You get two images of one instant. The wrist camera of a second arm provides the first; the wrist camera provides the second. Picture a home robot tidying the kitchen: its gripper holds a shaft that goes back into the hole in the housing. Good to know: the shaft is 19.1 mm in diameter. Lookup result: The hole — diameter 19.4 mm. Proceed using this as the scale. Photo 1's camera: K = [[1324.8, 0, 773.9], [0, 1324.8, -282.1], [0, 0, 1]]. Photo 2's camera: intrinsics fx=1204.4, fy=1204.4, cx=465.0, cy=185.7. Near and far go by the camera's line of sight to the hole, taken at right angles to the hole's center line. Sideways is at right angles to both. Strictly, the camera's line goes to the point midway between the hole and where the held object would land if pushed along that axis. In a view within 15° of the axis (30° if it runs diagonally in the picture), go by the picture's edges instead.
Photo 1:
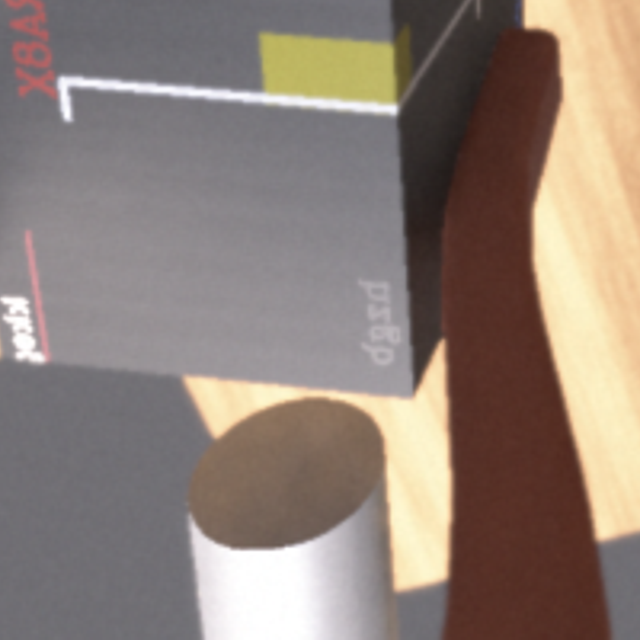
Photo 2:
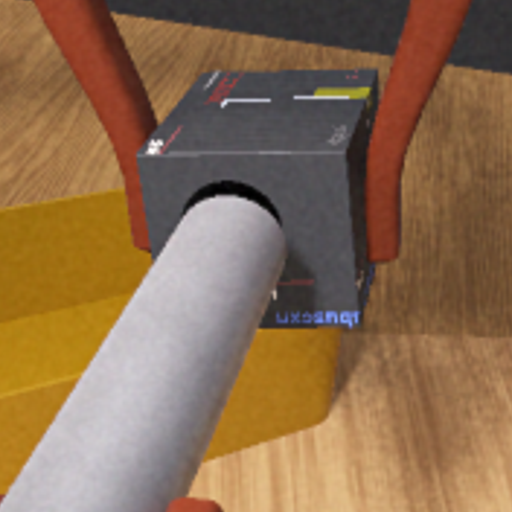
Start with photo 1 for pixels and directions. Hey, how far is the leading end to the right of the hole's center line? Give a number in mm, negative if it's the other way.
2
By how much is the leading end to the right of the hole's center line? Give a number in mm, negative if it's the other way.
2
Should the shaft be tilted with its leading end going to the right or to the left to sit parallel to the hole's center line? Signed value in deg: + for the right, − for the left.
0
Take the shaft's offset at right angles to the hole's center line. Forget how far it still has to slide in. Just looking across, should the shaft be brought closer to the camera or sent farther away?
farther away
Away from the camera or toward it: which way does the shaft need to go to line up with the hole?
away
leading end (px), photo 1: [289, 469]
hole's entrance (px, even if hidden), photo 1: [249, 264]
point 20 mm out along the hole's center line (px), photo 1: [265, 421]
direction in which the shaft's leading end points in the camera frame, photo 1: [0.03, -0.96, -0.29]
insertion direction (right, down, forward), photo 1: [0.03, -0.96, -0.29]
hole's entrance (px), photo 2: [231, 227]
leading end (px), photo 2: [231, 246]
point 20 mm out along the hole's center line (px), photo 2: [205, 276]
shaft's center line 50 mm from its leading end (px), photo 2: [145, 410]
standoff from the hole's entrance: 20 mm
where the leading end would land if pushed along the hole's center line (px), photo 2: [256, 200]
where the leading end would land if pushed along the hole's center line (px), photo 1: [273, 308]
